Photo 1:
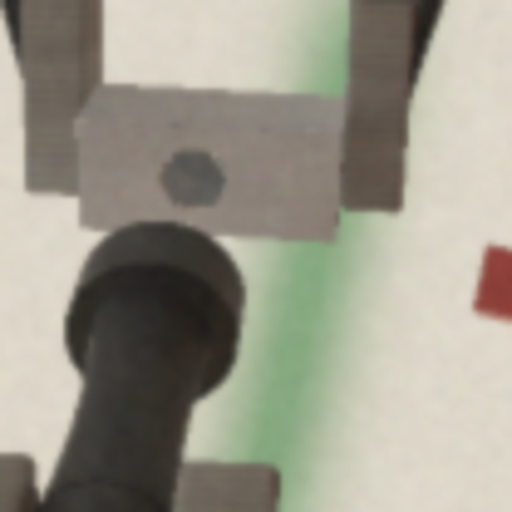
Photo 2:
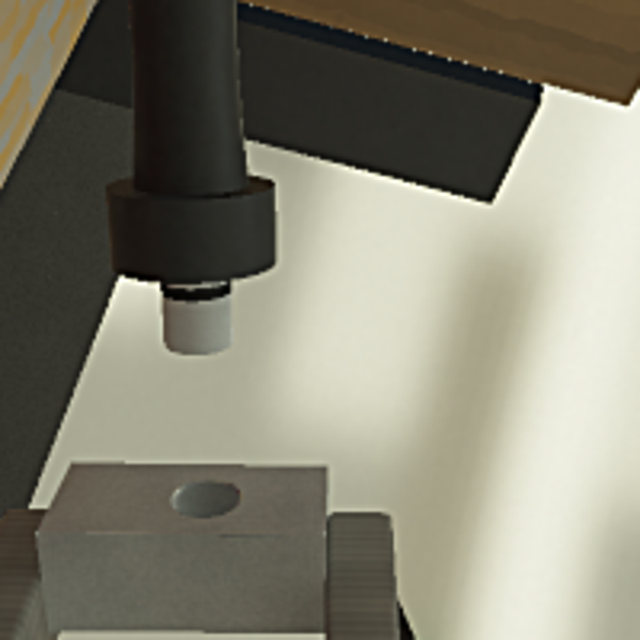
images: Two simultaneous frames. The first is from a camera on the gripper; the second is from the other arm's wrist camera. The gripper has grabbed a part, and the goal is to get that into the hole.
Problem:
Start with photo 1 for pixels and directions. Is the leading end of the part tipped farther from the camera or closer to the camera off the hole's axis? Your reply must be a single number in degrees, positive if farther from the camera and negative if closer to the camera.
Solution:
-5
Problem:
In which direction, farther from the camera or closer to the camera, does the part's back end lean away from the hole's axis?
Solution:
farther
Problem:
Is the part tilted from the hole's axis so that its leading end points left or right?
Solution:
left
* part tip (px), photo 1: [172, 248]
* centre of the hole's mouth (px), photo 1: [194, 180]
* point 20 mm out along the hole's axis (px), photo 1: [175, 238]
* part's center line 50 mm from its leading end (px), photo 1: [110, 510]
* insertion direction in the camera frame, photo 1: [0.01, -0.36, 0.93]
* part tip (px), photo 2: [198, 344]
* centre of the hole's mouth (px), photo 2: [206, 497]
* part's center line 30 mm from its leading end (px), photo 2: [187, 103]
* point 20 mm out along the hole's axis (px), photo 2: [200, 366]
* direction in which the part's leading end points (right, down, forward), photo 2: [-0.01, 0.95, 0.31]
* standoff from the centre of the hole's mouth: 23.1 mm
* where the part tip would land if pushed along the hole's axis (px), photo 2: [206, 497]
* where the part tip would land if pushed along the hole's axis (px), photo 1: [194, 180]
